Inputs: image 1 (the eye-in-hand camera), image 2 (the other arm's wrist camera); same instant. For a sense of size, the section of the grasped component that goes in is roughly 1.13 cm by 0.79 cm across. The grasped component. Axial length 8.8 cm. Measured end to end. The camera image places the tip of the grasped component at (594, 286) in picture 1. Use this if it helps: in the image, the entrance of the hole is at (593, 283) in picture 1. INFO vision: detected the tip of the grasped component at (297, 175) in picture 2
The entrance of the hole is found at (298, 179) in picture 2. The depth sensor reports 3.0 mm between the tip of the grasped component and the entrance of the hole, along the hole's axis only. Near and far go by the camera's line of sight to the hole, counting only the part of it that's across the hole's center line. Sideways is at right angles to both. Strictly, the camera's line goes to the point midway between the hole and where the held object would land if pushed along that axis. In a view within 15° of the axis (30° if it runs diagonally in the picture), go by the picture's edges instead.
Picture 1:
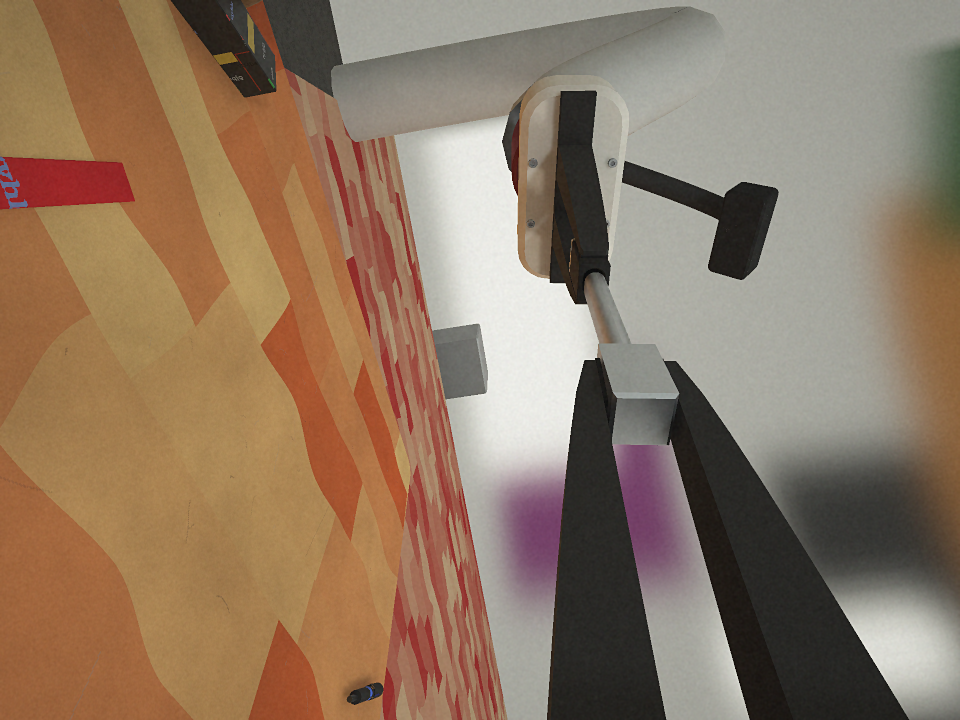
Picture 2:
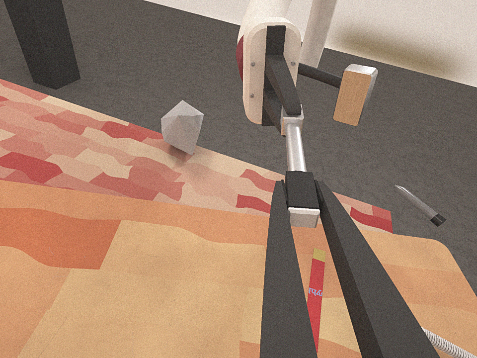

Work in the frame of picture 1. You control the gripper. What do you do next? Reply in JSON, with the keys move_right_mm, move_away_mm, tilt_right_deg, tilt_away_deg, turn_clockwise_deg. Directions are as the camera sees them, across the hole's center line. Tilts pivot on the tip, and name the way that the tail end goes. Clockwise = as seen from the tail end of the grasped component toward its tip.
{"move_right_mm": 0.0, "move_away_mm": 0.0, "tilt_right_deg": 0, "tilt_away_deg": 0, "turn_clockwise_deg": 0}
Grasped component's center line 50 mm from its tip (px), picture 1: (616, 347)
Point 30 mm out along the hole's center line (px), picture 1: (604, 315)
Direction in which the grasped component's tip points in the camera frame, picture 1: [0.04, -0.49, 0.87]
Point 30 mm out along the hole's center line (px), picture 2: (295, 151)
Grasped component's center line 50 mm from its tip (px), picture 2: (293, 134)
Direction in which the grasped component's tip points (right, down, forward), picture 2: [-0.10, 0.62, -0.78]
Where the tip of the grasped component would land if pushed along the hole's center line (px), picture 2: (298, 179)
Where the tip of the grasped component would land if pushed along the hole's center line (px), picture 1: (593, 283)
